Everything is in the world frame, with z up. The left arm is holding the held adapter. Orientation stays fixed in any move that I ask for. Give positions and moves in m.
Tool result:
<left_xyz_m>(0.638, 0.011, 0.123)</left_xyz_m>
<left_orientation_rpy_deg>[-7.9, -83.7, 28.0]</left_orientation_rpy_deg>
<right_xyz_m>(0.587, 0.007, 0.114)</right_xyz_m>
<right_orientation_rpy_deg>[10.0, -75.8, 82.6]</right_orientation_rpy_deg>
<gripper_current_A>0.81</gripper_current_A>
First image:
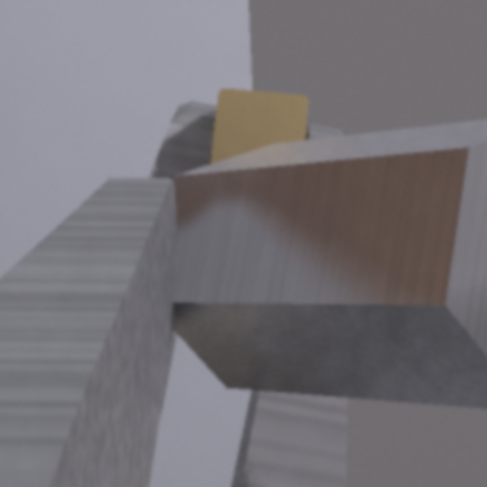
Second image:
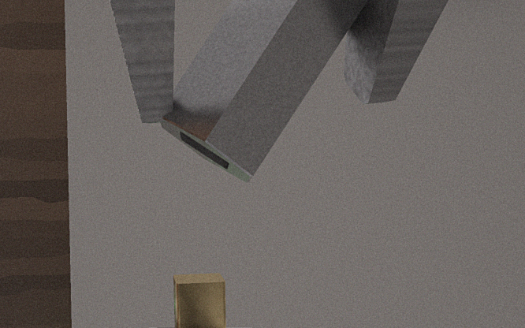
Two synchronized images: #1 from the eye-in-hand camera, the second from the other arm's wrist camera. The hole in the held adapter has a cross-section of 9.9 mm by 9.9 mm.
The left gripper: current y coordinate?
0.011 m
